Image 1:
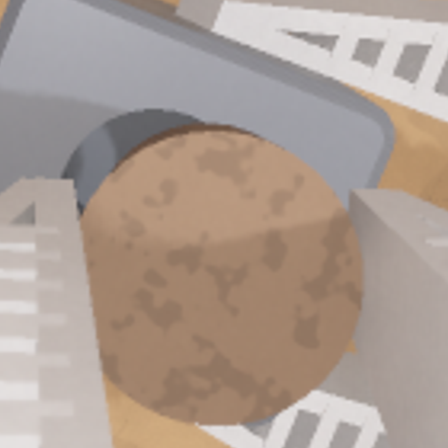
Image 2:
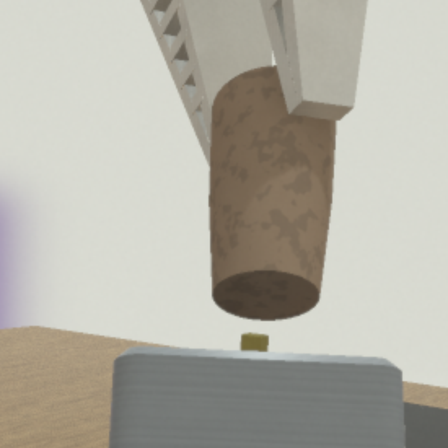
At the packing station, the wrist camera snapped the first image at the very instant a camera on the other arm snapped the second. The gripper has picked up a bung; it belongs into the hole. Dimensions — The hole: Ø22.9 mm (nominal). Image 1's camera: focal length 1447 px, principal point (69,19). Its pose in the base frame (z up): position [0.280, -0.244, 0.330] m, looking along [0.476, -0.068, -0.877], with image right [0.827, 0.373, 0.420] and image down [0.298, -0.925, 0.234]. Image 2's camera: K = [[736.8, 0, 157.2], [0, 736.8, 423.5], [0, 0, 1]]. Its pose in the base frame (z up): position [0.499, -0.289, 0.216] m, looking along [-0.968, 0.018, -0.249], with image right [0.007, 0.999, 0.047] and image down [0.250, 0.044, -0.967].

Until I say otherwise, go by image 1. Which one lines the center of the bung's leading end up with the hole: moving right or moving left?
Left

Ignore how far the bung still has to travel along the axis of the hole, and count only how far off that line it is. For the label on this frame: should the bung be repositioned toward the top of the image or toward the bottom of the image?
Bottom

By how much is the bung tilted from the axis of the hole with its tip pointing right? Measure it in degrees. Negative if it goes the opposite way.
3

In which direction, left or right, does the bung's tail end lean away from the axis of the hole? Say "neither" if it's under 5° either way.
neither
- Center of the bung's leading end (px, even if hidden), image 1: (200,214)
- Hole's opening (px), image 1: (154,205)
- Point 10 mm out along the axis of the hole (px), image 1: (158,223)
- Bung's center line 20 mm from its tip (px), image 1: (207,243)
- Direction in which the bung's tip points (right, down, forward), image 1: [0.06, 0.00, 1.00]
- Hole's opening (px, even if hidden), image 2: (240,393)
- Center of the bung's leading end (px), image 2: (265,297)
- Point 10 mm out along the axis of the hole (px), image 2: (241,337)
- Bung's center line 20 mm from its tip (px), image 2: (269,197)
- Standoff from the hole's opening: 17 mm
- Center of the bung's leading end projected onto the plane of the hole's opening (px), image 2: (264,389)
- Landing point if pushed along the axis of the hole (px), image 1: (189,186)
